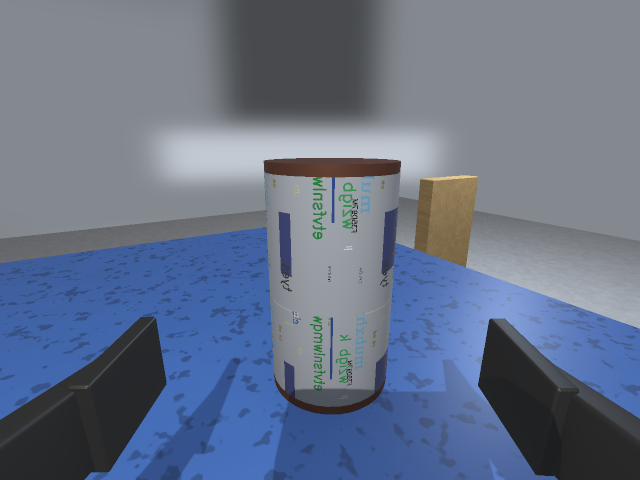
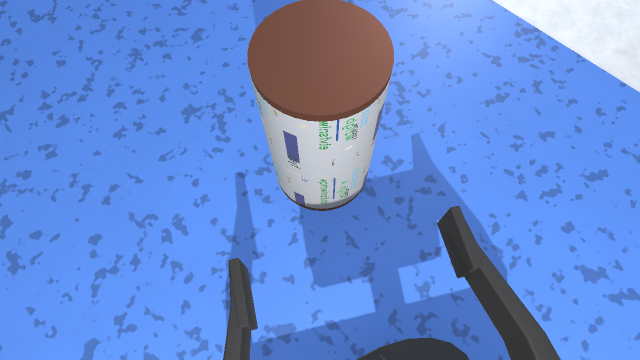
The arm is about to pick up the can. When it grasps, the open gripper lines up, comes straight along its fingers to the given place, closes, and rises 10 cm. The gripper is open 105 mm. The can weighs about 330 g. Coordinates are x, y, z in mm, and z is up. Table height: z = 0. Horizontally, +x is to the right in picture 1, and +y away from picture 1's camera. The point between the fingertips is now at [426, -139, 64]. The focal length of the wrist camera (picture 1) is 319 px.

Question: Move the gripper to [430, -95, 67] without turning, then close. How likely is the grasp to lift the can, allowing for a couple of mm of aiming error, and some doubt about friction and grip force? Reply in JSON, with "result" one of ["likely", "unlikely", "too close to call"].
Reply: {"result": "unlikely"}
